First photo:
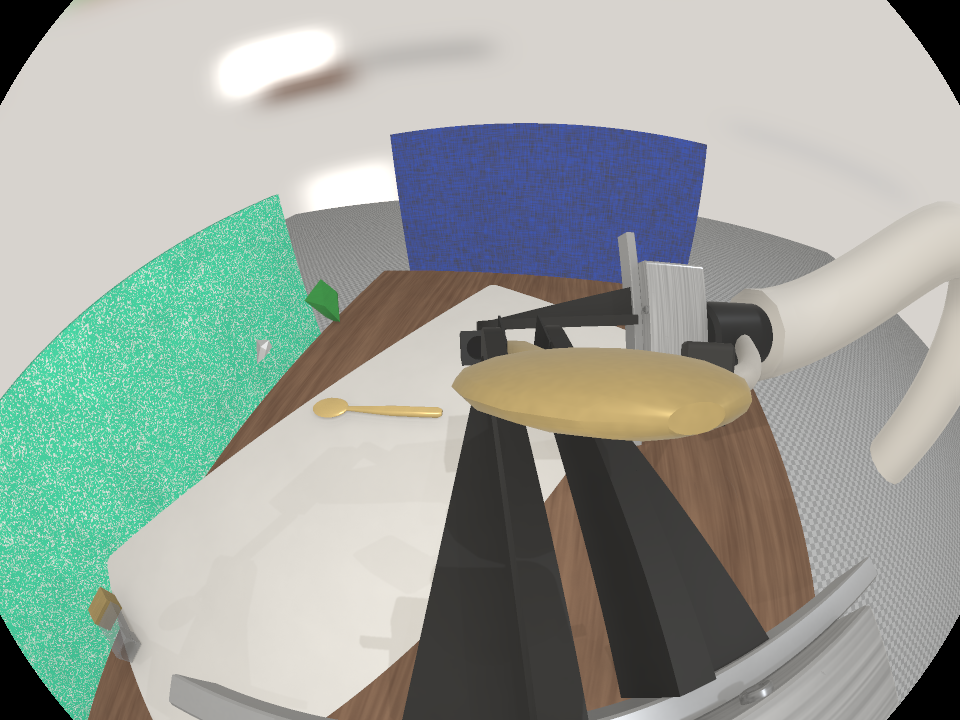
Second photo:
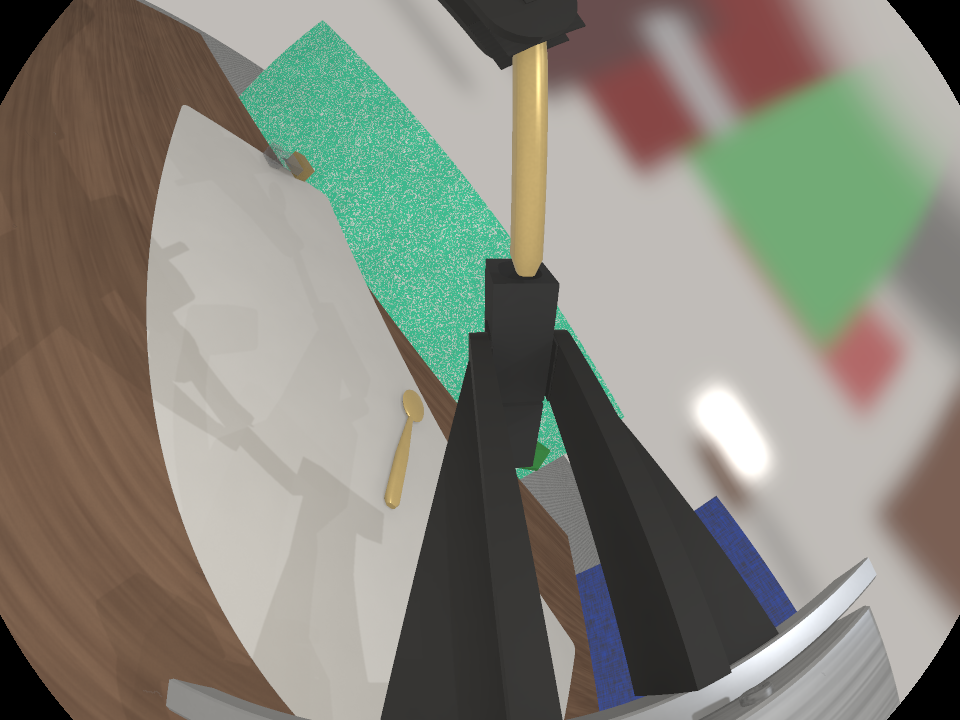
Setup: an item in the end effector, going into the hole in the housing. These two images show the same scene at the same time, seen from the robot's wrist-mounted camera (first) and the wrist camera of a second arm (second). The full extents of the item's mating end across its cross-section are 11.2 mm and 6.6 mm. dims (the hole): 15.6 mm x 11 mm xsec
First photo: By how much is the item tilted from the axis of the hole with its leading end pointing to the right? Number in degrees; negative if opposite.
+4
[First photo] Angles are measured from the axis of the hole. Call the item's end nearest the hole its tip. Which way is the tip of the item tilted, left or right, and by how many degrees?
Right, 4 degrees
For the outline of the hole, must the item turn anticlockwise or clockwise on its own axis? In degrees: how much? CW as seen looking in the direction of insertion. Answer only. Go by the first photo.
0°
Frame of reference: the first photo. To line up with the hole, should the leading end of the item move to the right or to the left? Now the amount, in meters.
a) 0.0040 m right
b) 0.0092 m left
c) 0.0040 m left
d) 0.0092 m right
b
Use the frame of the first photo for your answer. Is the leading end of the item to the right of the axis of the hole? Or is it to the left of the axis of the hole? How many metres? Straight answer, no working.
Right, 0.0092 m
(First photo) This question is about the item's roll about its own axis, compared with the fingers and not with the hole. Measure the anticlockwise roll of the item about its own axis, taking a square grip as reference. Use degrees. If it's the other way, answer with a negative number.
0
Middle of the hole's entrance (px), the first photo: [483, 347]
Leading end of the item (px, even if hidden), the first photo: [504, 347]
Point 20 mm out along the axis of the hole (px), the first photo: [487, 348]
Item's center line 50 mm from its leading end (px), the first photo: [516, 351]
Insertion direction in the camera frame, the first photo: [-0.07, -0.06, 1.00]
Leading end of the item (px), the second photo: [525, 272]
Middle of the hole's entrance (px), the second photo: [519, 269]
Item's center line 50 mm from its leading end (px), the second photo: [529, 60]
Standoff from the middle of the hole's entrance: 0.0023 m
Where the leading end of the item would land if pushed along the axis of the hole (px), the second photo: [524, 282]
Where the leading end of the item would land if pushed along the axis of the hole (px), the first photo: [503, 347]
